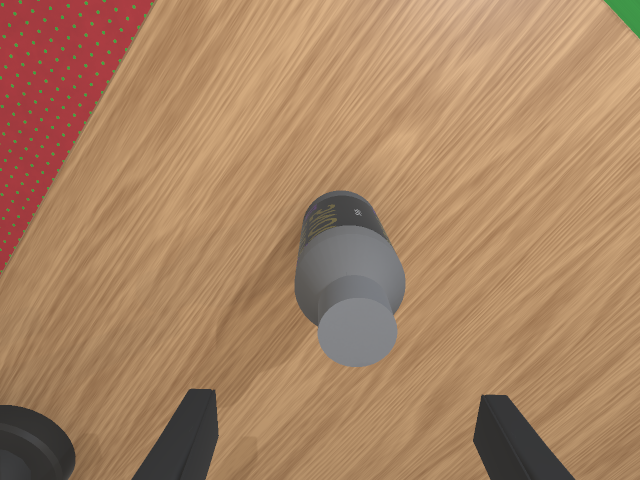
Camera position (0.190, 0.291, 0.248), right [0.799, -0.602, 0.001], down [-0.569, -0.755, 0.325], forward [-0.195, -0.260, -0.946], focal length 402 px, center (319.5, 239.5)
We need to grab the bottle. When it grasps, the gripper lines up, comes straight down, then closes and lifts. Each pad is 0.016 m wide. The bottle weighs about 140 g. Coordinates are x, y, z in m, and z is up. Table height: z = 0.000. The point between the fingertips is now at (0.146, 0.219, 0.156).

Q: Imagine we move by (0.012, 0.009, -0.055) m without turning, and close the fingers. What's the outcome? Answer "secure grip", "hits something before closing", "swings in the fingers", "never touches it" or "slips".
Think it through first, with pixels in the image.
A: Open fingertips: (257, 283) and (442, 287)
Their height above the table: 0.101 m
Way in: clear.
The fingers overlap it by 0.024 m from their tips.
Width at the pads: 0.031 m
Once gripped, the pads press on it about 30° from head-on.
Weight: about 140 g
Center of mass: (345, 258), 0.007 m horizontally from the middle of where it's gripped
The pads can hold that.
Answer: secure grip
